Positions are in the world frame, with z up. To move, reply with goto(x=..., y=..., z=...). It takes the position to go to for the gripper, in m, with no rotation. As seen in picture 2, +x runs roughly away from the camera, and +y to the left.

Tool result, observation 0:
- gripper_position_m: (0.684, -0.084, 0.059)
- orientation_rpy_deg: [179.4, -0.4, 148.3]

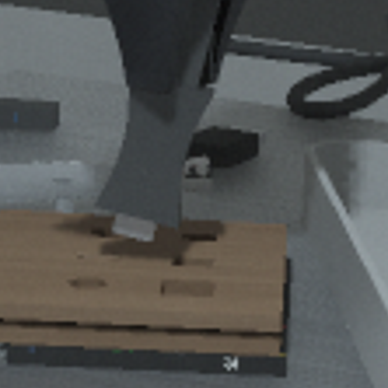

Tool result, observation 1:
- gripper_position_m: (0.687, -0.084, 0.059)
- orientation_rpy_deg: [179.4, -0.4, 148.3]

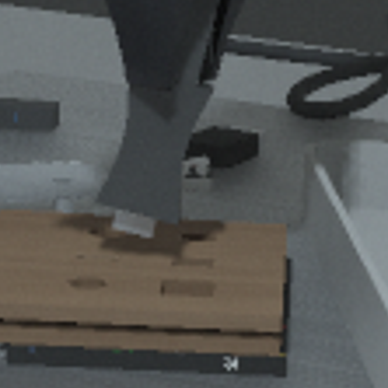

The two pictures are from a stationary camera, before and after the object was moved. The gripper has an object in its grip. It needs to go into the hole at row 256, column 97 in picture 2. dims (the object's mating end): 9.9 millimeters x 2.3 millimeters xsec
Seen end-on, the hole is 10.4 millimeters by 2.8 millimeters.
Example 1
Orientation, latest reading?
[179.4, -0.4, 148.3]

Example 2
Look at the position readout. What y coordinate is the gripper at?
-0.084 m
